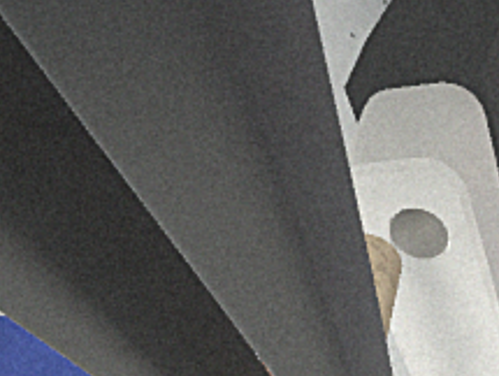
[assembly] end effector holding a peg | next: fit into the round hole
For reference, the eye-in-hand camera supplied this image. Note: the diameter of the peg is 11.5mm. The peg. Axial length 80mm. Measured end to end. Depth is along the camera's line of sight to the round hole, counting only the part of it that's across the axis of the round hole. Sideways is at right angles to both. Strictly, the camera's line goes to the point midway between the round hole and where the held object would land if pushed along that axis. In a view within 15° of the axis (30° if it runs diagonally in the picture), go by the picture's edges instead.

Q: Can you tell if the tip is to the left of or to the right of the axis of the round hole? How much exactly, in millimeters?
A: Left, 7 mm
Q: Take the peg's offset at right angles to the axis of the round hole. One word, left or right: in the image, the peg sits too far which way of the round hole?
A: left
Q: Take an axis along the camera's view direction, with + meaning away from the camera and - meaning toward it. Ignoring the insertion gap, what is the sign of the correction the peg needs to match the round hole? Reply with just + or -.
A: +
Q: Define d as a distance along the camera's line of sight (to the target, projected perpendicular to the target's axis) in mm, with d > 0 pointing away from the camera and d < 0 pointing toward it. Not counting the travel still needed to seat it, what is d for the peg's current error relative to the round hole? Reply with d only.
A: -8
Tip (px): x=369, y=260
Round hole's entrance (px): x=418, y=235
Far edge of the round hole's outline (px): x=411, y=257
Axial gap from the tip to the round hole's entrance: 21 mm
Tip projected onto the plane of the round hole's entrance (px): x=392, y=189
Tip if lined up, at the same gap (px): x=399, y=306
